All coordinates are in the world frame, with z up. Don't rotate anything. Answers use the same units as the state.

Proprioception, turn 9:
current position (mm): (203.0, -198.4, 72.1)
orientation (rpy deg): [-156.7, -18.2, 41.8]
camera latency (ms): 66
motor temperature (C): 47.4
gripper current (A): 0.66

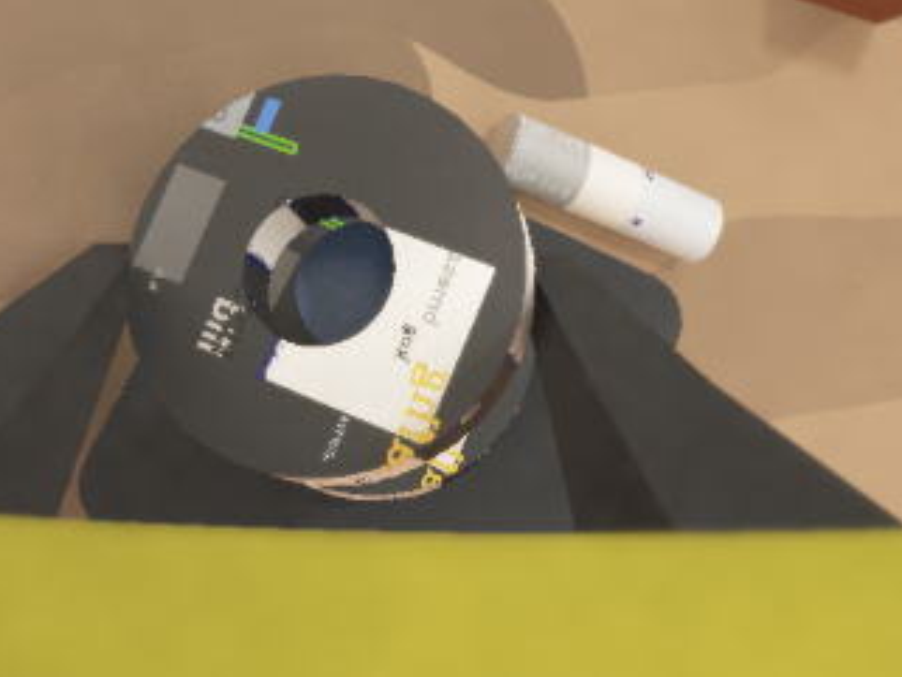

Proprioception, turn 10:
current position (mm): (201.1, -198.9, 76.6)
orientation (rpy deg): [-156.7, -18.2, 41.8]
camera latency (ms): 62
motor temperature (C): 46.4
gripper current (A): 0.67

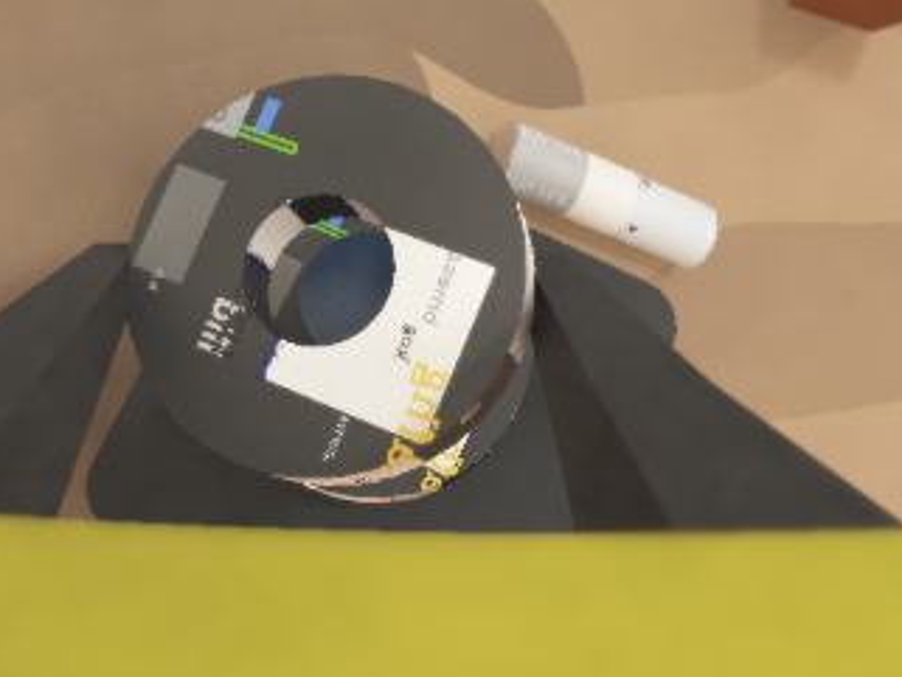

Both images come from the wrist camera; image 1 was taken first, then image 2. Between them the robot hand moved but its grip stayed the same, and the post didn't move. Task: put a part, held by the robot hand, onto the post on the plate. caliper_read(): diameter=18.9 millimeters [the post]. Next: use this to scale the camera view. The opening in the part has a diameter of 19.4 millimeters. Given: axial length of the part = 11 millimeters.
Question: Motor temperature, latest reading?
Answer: 46.4 C
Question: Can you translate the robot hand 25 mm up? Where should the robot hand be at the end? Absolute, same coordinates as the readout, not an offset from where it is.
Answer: (201.1, -198.9, 101.6)
